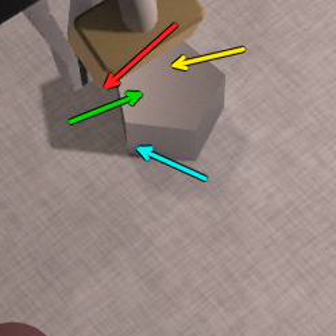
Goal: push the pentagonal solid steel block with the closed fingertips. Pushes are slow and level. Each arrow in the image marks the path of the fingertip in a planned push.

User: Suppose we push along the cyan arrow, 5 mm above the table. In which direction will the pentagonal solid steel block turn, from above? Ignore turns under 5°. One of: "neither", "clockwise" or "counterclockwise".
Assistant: clockwise
